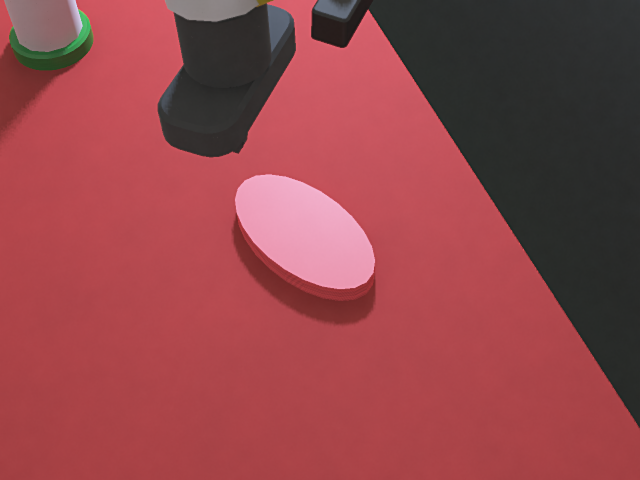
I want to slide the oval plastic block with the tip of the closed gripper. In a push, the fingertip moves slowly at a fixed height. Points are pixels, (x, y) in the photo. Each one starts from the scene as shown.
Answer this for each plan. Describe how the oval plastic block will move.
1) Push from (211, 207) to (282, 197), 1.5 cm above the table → It slides, and turns clockwise by about 25° (seen from above).
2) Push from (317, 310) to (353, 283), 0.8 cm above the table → It slides, and turns counterclockwise by about 20° (seen from above).
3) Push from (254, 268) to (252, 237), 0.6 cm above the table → It slides, and turns clockwise by about 15° (seen from above).
